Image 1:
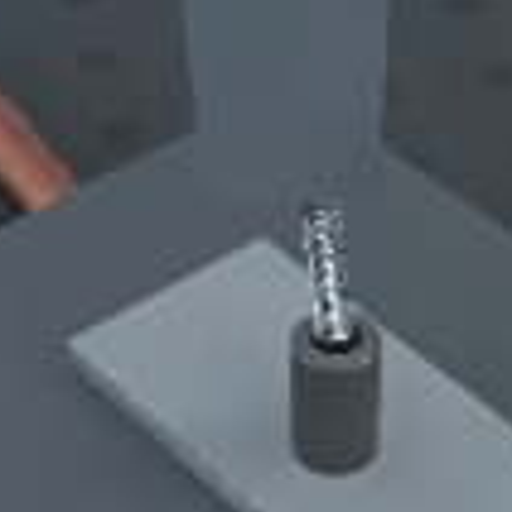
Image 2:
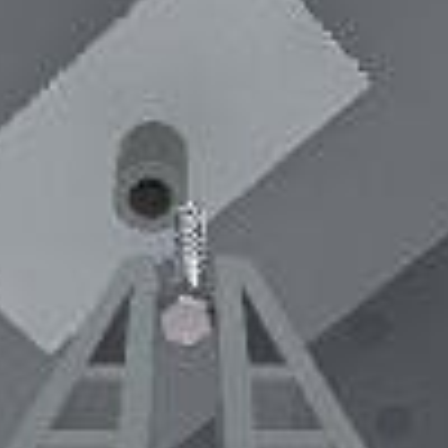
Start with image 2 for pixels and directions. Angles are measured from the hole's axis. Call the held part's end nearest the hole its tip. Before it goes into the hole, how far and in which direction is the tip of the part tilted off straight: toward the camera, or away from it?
4.6° toward the camera
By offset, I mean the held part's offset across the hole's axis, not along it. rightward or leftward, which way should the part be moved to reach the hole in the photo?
leftward
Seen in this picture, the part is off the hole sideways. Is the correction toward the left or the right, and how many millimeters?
Toward the left, 4.0 mm
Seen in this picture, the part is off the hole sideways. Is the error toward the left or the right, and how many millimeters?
Toward the right, 4.0 mm
